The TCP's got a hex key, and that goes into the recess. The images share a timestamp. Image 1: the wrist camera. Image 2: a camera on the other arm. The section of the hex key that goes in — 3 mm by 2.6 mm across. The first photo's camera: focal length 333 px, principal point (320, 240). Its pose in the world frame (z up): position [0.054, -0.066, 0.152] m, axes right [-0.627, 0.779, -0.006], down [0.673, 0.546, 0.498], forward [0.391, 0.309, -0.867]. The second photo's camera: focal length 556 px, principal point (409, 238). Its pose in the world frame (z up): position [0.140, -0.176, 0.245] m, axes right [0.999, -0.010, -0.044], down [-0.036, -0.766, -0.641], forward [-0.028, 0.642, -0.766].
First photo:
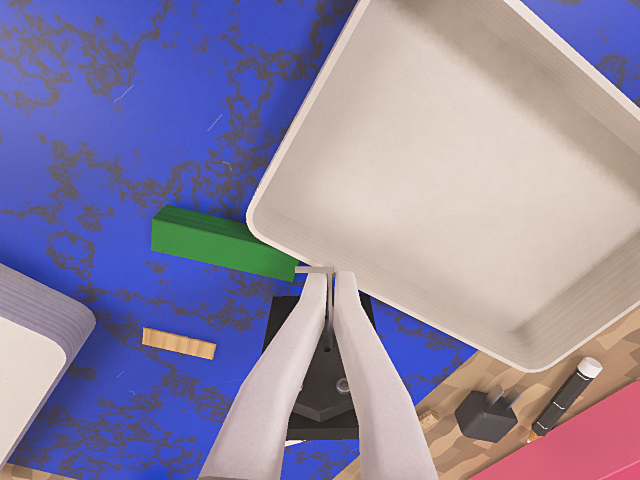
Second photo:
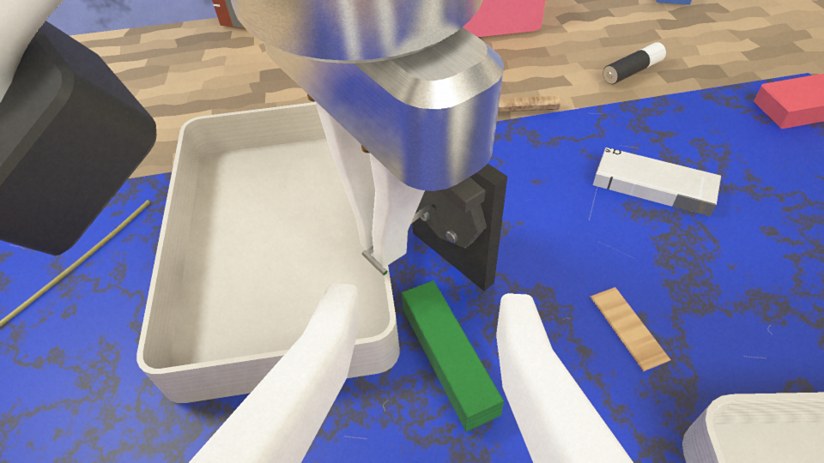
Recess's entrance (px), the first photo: (326, 349)
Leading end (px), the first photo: (331, 346)
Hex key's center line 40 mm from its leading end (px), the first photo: (329, 270)
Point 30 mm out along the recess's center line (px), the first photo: (324, 297)
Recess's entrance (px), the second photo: (434, 207)
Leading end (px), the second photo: (429, 206)
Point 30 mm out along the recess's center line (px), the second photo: (387, 239)
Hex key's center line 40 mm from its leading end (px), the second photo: (366, 254)
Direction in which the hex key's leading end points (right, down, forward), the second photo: [0.75, -0.58, 0.33]
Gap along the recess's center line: 2 mm
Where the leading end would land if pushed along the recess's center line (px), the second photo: (431, 205)
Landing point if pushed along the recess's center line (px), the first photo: (331, 349)
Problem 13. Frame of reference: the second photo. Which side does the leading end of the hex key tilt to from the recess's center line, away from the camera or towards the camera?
Towards
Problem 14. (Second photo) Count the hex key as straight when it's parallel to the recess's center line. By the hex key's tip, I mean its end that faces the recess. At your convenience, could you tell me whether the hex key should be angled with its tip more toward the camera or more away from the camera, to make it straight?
Away
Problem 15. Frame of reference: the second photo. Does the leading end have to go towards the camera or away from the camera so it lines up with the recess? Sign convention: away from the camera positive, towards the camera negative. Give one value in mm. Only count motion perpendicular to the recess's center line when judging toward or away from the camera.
-1
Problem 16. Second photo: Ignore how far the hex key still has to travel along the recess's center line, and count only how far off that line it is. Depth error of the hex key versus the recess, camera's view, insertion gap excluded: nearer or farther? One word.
farther
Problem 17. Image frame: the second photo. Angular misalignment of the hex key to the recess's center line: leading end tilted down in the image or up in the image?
Up
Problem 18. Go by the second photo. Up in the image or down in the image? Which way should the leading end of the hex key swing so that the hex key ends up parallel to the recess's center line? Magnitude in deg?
Down, 1.9°
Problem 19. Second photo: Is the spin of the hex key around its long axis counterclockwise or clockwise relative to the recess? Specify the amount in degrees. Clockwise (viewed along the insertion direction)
Can't tell exactly from this view: probably between 14.0° clockwise and 27.0° counterclockwise. A closer look or another angle would help.
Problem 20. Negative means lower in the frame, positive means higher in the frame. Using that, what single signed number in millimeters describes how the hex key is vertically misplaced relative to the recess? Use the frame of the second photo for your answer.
+2 mm
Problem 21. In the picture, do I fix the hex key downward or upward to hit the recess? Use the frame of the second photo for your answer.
Fix it downward in the picture.
